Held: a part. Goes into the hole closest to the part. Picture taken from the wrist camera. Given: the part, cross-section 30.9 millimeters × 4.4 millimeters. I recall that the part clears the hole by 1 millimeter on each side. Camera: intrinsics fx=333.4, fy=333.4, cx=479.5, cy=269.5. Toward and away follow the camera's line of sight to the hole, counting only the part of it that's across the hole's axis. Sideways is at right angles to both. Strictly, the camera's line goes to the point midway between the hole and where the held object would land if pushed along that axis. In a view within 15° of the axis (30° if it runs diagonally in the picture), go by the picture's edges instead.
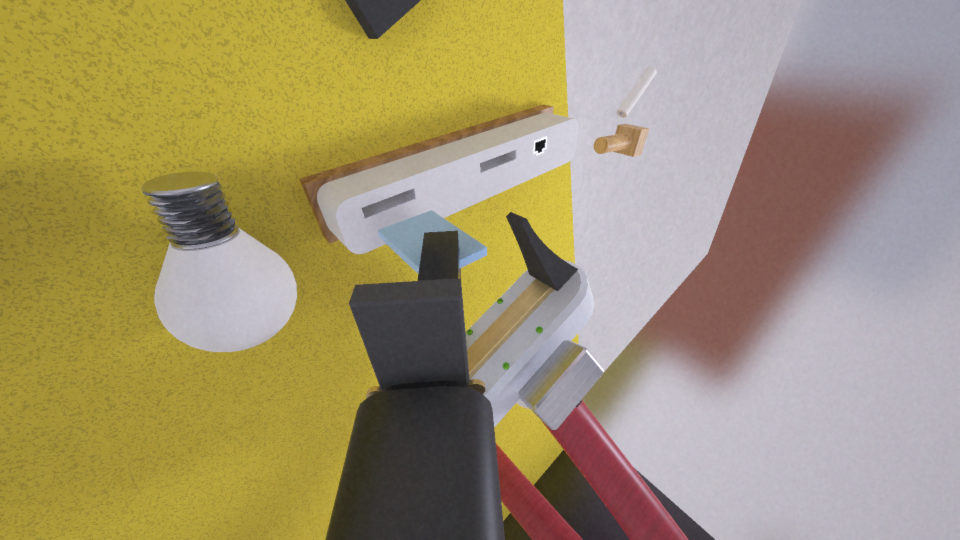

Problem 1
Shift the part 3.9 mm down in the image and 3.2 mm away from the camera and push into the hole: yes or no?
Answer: No. That move goes the wrong way. Twist the part 2° counterclockwise, as seen from its tail end. Shift the part 3.9 mm up in the image and 3.2 mm away from the camera. Then slide it straight in.

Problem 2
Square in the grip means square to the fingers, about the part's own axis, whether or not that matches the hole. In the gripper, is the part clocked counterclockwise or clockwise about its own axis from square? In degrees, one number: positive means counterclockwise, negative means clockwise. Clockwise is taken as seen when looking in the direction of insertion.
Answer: 0
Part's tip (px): (406, 223)
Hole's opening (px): (390, 203)
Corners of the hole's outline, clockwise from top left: (361, 208), (414, 188), (416, 198), (365, 218)
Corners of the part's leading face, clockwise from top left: (377, 229), (431, 210), (432, 217), (379, 237)
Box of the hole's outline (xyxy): [361, 188, 416, 218]
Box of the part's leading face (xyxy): [377, 210, 432, 237]
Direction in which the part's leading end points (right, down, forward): [-0.62, -0.47, 0.63]
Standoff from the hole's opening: 26.8 mm
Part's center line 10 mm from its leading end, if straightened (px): (416, 230)
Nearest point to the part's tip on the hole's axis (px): (414, 220)
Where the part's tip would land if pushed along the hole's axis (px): (382, 205)
